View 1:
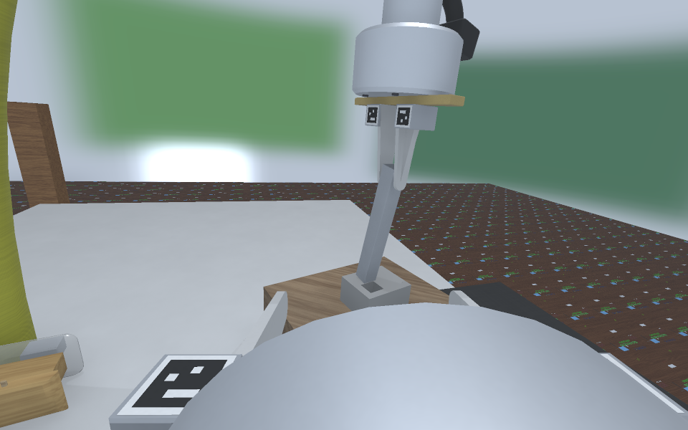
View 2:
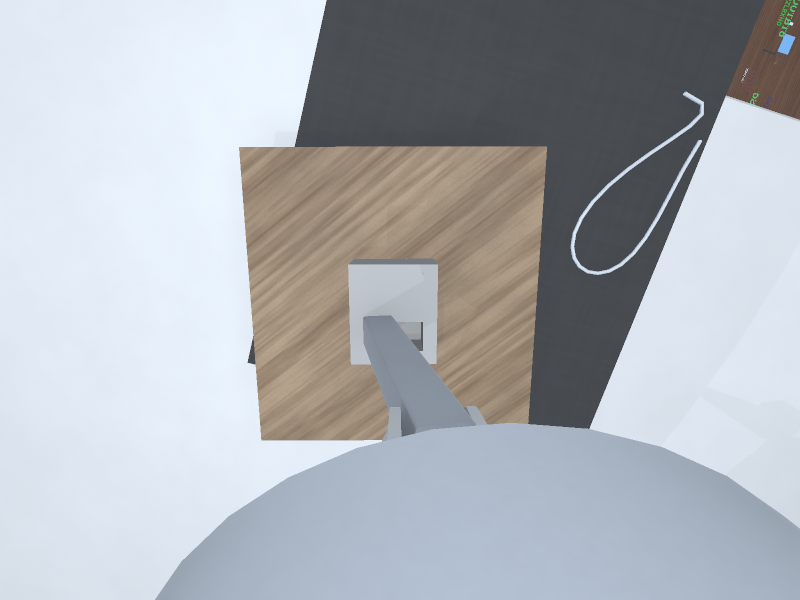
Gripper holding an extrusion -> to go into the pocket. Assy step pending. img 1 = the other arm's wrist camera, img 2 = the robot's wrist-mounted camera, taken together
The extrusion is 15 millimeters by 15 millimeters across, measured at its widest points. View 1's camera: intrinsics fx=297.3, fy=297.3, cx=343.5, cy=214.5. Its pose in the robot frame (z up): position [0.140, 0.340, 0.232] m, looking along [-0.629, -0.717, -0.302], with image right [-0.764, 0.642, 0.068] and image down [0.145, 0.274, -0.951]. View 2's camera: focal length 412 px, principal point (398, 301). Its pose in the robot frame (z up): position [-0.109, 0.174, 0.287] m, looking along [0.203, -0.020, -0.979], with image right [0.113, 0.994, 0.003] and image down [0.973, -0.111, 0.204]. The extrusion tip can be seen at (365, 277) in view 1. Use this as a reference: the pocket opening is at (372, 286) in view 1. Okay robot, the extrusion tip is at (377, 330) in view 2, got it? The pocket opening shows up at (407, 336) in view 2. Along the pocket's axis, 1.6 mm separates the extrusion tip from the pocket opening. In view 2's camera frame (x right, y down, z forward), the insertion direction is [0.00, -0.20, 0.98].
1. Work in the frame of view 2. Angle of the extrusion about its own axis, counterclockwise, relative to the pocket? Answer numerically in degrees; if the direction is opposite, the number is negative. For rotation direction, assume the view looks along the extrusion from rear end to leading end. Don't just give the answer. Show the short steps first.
Across its leading end, its midline runs from (363, 330) to (392, 329)
Matched to the pocket, that would run from (363, 330) to (392, 329)
So it's rolled about 0°
Answer: 0
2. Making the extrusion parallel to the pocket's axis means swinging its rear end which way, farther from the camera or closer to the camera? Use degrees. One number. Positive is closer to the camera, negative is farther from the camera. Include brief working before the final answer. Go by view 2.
Leading end at (377, 330)
50 mm back along its center line: (395, 362)
If it were straight, that would be at (372, 364)
The difference has a component of 2.1 px closer to the camera
At about 2.42 px/mm, that's 2.1 / 2.42 = 0.9 mm
Its rear end leans asin(0.9 / 50) = 1° that way, so its leading end points farther from the camera
Answer: -1
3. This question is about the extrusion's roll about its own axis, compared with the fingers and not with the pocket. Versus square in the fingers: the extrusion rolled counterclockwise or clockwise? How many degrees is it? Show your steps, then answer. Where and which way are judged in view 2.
Across its leading end, its midline runs from (363, 330) to (392, 329)
Square in the fingers, that would run from (363, 330) to (392, 329)
So it's rolled about 0°
Answer: 0°
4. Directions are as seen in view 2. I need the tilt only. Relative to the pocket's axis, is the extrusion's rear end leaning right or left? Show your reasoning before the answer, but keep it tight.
Leading end at (377, 330)
50 mm back along its center line: (395, 362)
If it were straight, that would be at (372, 364)
The difference has a component of 23.6 px right
At about 2.56 px/mm, that's 23.6 / 2.56 = 9.2 mm
Its rear end leans asin(9.2 / 50) = 11° that way, so its leading end points left
Answer: Right
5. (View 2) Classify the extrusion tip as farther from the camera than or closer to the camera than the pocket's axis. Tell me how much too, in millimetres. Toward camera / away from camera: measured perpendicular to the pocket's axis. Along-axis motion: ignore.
3.4 mm closer
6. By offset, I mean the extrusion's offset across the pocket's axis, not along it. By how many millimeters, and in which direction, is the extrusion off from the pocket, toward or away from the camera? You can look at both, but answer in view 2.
3.4 mm toward the camera
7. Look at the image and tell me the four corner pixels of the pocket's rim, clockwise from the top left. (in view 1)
(360, 284), (373, 281), (383, 288), (370, 293)
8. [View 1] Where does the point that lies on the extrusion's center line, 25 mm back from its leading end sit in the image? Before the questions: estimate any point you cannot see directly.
(371, 256)
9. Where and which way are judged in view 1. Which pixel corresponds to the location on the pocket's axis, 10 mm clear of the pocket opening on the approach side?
(373, 277)
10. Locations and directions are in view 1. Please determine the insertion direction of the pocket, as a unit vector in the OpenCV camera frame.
[-0.07, 0.95, 0.30]
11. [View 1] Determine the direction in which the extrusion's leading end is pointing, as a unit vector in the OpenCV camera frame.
[-0.18, 0.88, 0.44]
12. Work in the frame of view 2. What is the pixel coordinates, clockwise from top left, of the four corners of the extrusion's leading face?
(362, 316), (392, 315), (392, 343), (363, 345)
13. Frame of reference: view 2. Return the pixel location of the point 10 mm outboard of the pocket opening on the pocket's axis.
(408, 342)
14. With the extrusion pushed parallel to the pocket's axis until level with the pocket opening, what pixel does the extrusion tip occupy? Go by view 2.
(378, 329)
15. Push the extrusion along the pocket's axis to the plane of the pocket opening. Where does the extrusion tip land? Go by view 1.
(365, 278)
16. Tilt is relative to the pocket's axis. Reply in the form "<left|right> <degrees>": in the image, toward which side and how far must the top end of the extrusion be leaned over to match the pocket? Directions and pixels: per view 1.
left 7
